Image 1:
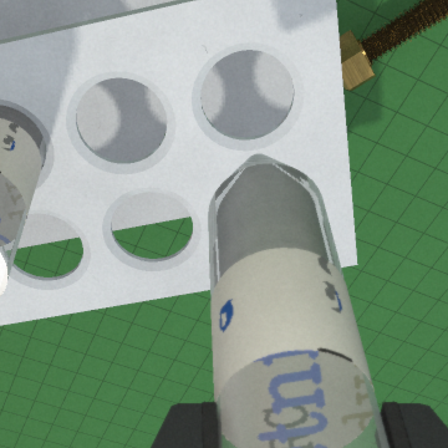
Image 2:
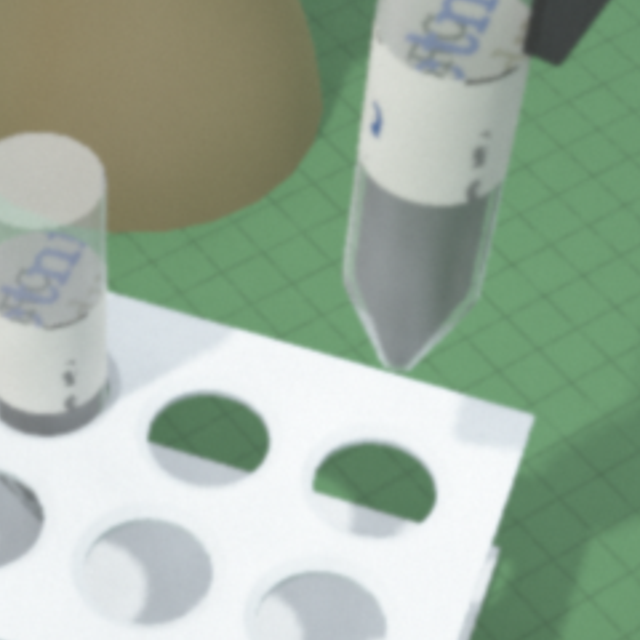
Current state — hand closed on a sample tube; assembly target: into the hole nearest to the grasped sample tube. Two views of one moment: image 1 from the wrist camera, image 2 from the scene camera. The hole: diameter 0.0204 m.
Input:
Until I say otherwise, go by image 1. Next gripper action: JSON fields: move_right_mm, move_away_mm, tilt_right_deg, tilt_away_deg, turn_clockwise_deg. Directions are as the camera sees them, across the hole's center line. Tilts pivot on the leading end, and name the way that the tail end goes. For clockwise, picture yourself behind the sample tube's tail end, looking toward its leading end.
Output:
{"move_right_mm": -0.2, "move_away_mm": 0.1, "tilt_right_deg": 0, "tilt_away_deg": 0, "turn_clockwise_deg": 0}
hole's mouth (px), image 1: x=247, y=99
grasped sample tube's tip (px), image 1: x=258, y=165
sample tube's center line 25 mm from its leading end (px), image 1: x=269, y=240
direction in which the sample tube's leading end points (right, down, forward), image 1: [0.00, -0.65, 0.76]
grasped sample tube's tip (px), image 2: x=398, y=359
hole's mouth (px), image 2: x=376, y=481
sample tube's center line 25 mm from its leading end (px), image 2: x=418, y=240
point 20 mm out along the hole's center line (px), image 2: x=389, y=402
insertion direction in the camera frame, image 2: [-0.03, 0.55, 0.83]
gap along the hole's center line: 29.8 mm
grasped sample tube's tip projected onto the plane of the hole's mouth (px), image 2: x=377, y=481
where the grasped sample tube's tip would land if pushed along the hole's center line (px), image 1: x=248, y=99
